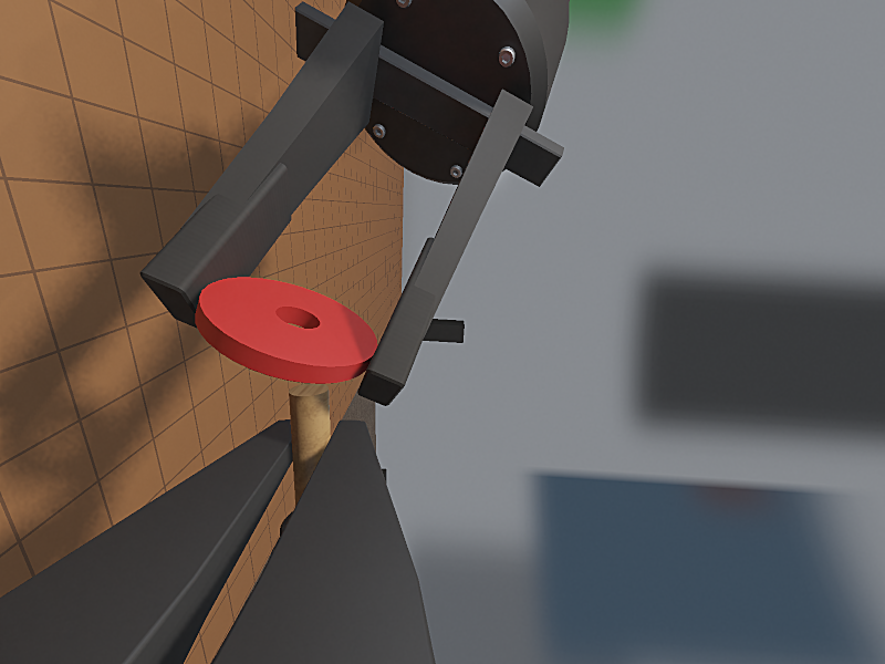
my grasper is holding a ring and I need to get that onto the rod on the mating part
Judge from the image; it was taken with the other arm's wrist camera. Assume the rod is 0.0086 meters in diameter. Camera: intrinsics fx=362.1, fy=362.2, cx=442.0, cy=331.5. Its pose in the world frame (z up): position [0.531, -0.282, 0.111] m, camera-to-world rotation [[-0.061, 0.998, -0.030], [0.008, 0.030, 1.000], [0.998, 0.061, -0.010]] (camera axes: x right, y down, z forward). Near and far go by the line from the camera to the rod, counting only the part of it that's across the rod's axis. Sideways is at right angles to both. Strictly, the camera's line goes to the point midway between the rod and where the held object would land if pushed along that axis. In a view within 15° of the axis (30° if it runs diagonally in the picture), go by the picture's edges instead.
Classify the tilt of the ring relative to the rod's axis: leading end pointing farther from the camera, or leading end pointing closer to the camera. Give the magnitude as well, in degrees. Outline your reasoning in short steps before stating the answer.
If it were straight, the ring would be seen about 79° from end-on
It's seen about 62° from end-on
Its rear end leans 79 - 62 = 17° closer to the camera, so its leading end points farther from the camera
=> farther, 17°
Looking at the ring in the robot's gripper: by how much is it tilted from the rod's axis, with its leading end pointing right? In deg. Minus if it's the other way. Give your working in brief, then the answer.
Leading end at x=292, y=333
10 mm back along its center line: x=306, y=294
If it were straight, that would be at x=290, y=288
The difference has a component of 16.3 px right
At about 5.03 px/mm, that's 16.3 / 5.03 = 3.2 mm
Its rear end leans asin(3.2 / 10) = 19° that way, so its leading end points left
=> -19
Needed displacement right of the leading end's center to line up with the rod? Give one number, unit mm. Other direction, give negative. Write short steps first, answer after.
Leading end at x=292, y=333, rod at x=309, y=389
Gap along the axis ≈ 12.9 mm
Pushed straight on, it lands at x=295, y=389
Its miss has a component of 13.3 px left
Scale that way ≈ 4.73 px/mm
Offset = 13.3 / 4.73 = 2.8 mm
=> 2.8
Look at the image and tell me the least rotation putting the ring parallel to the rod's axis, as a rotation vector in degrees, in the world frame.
[6, -24, -9]
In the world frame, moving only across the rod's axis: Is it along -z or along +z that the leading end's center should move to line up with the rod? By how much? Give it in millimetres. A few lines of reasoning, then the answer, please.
Move right ≈ 2.8 mm, along [-0.12, 0.37, 0.92]
Move farther from the camera ≈ -0.9 mm, along [-0.19, 0.90, -0.39]
z: 2.8 × 0.92 + -0.9 × -0.39 = 2.9 mm
=> +z, 2.9 mm
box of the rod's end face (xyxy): [288, 383, 328, 396]
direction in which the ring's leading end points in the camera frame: [-0.43, 0.84, 0.32]
